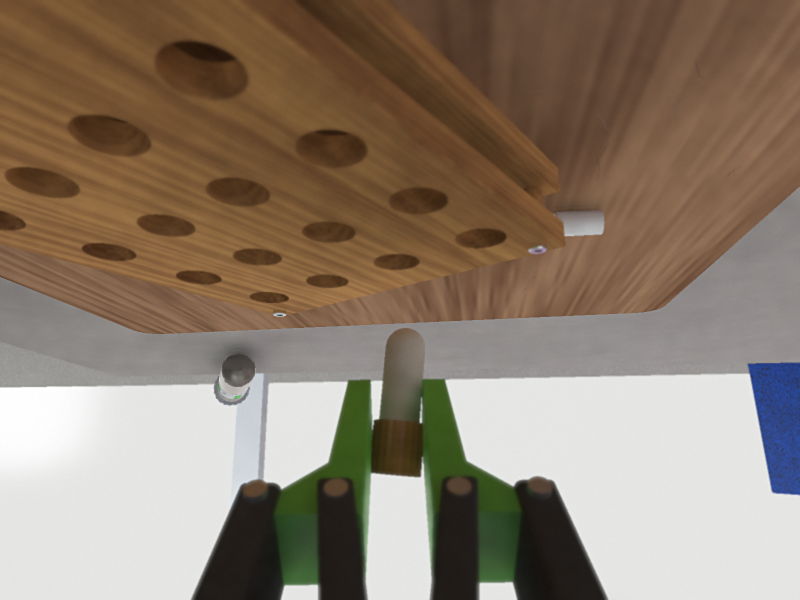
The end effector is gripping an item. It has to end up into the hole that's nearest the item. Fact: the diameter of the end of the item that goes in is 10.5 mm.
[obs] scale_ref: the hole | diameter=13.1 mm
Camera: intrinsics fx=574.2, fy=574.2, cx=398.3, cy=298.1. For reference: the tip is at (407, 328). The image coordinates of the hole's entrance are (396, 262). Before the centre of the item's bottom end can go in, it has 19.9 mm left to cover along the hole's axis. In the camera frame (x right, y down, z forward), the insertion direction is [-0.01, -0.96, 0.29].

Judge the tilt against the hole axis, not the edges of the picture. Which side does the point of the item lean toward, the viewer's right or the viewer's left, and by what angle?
The viewer's right, 6°
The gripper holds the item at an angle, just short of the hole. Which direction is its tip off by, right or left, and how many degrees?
Right, 6 degrees
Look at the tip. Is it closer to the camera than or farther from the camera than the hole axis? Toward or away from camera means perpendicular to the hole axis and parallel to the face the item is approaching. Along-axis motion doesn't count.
closer
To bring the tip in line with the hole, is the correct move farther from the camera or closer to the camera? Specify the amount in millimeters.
2.7 mm farther
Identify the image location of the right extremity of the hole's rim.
(419, 261)
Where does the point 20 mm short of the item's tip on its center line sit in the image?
(400, 404)
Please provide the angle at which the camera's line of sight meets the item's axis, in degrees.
77
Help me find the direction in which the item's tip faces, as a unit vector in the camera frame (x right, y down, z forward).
[0.09, -0.96, 0.28]
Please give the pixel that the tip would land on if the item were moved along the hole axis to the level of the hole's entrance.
(406, 258)
